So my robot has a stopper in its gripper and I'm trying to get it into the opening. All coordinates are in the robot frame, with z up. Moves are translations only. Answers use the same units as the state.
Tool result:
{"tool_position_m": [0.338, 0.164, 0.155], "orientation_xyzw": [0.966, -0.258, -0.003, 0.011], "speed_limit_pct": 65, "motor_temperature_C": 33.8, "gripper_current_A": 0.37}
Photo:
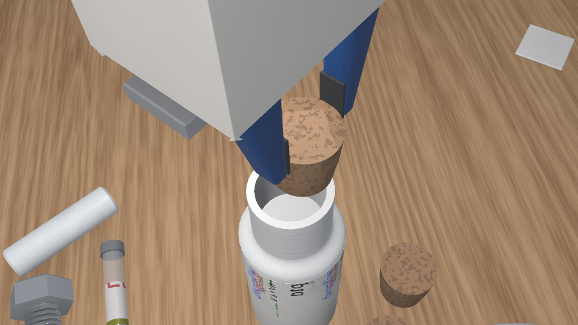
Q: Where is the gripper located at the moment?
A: [0.338, 0.164, 0.155]
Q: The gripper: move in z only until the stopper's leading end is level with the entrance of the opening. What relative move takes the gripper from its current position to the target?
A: [0.000, 0.000, -0.004]
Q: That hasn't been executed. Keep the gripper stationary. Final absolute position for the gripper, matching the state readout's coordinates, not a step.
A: [0.338, 0.164, 0.155]
